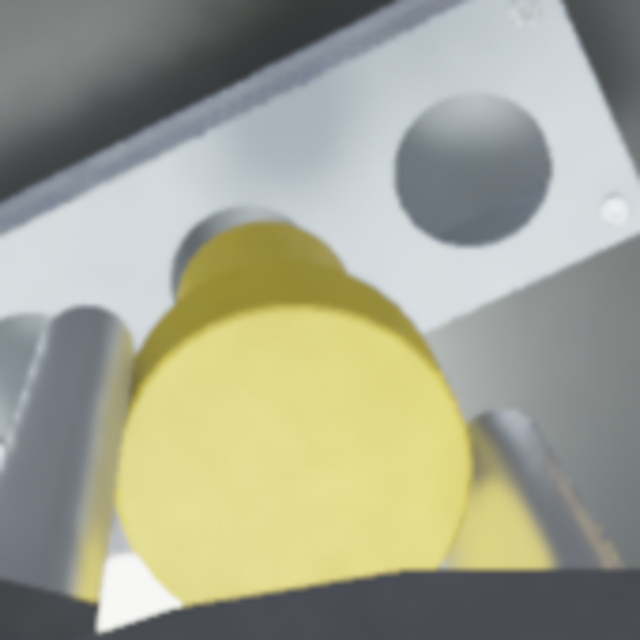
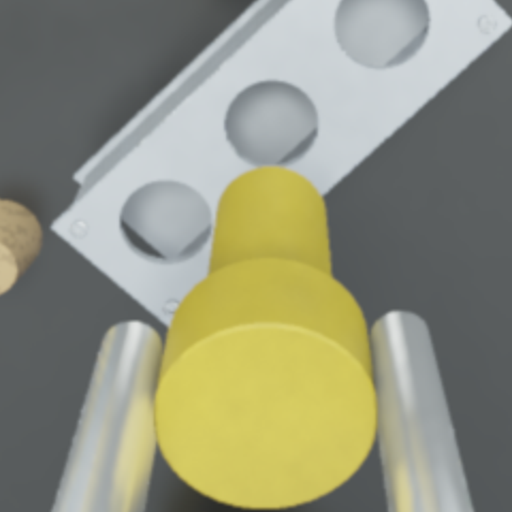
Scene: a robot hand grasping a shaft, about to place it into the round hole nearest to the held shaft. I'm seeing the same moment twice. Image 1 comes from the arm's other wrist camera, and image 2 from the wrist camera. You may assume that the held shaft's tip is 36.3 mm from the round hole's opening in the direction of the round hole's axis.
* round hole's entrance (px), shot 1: [246, 280]
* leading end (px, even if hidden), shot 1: [265, 305]
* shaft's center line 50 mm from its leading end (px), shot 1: [284, 422]
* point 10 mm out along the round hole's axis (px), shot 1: [245, 298]
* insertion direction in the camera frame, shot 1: [0.04, -0.31, 0.95]
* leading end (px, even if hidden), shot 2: [270, 212]
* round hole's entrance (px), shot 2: [271, 125]
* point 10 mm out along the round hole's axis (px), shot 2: [272, 139]
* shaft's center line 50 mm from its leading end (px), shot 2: [267, 351]
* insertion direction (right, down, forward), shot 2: [-0.06, -0.26, 0.96]
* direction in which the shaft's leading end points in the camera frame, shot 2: [-0.03, -0.30, 0.95]
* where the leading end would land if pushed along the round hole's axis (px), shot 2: [268, 150]
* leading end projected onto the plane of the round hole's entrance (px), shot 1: [266, 240]

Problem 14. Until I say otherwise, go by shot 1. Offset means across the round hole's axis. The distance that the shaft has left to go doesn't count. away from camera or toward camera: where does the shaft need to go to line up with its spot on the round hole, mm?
away from camera, 6.9 mm

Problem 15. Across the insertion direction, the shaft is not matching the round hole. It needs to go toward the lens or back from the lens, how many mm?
Back from the lens, 6.9 mm.

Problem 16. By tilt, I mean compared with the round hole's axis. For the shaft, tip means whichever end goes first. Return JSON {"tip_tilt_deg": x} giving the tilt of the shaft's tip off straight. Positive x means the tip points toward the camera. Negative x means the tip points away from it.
{"tip_tilt_deg": -2}

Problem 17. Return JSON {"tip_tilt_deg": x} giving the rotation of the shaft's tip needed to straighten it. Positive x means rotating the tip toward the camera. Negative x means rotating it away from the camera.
{"tip_tilt_deg": 2}

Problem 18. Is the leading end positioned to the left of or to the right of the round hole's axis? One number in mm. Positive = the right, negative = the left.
3.0

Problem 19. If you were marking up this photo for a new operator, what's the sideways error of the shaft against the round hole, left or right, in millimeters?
Right, 3.0 mm

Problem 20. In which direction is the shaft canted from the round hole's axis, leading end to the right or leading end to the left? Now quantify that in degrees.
left, 2°

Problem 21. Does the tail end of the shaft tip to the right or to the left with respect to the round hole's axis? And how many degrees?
right, 2°

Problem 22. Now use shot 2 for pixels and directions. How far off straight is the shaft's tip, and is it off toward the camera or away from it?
2°, toward the camera

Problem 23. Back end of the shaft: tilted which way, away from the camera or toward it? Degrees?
Away from the camera, 2°
